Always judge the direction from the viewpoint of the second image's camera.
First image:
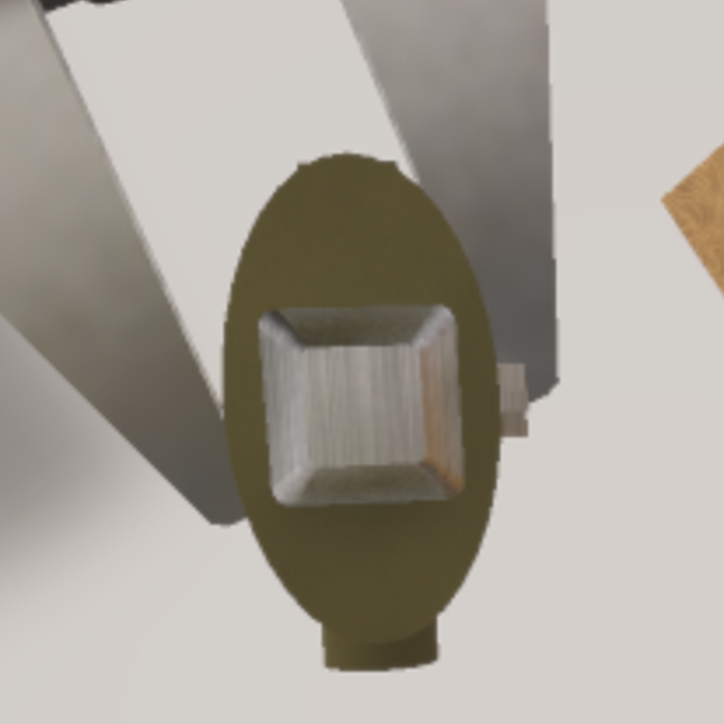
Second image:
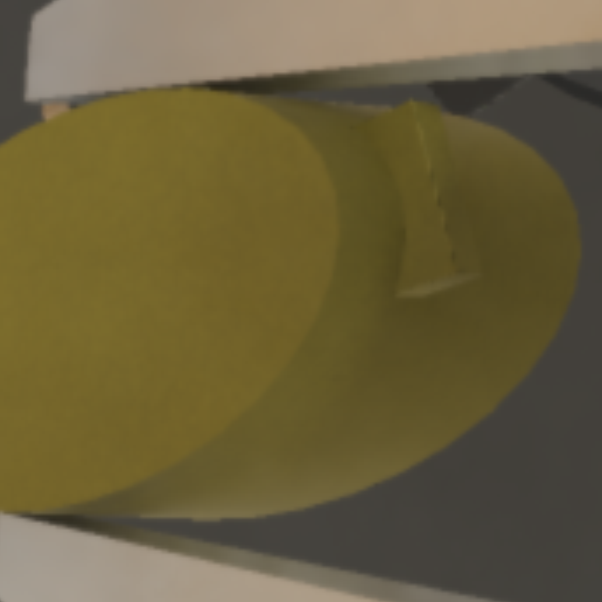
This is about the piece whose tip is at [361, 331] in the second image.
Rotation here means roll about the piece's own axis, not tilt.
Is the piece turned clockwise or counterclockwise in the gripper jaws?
counterclockwise

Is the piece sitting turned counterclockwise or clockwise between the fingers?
counterclockwise
